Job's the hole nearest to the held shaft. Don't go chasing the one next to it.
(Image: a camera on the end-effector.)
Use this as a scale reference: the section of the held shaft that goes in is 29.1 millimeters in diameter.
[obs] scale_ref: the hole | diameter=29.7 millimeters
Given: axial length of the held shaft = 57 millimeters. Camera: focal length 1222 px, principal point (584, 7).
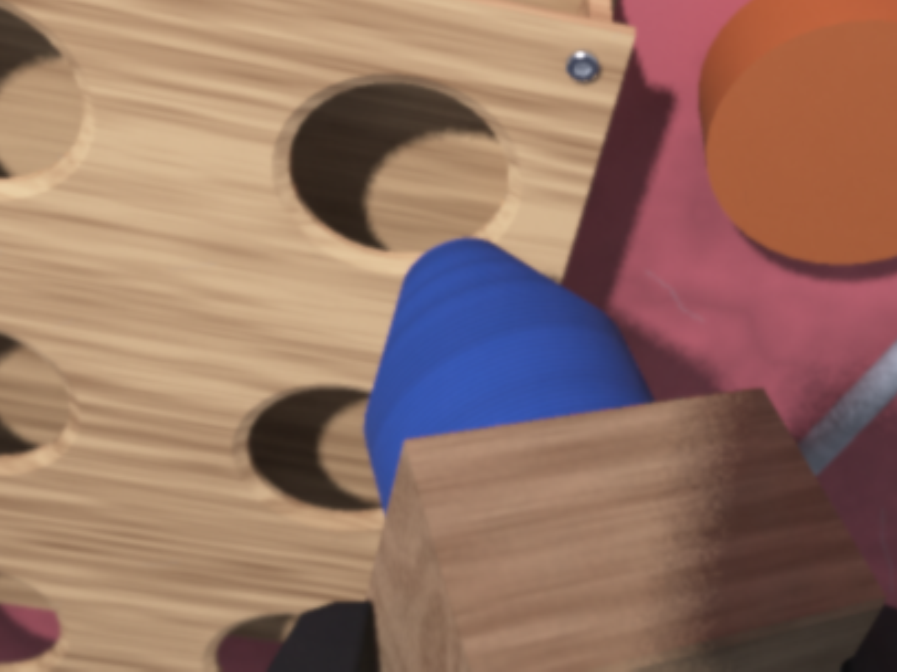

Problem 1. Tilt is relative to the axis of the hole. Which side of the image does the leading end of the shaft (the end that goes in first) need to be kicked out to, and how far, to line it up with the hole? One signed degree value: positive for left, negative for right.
-21.3°
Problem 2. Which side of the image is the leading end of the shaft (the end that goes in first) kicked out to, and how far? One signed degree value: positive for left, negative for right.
21.3°
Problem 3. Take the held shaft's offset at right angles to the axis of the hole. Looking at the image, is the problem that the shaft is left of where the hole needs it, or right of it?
It's right of it.
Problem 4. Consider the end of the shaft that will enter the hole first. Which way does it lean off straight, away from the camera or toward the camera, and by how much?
Toward the camera, 1.6°
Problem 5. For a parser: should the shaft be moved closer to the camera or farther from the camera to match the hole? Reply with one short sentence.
It should be moved farther from the camera.
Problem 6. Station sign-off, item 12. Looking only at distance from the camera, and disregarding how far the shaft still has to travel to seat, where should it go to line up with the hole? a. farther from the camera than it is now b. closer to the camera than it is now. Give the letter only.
a
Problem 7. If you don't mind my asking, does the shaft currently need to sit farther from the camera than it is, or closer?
farther
